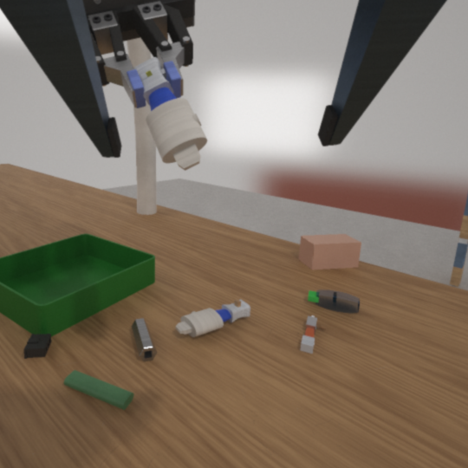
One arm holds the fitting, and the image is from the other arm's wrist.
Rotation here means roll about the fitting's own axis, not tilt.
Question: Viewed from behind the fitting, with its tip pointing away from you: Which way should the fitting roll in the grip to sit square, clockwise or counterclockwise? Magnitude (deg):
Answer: Counterclockwise, 18 degrees
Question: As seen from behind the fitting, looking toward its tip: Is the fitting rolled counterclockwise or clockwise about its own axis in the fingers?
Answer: Clockwise
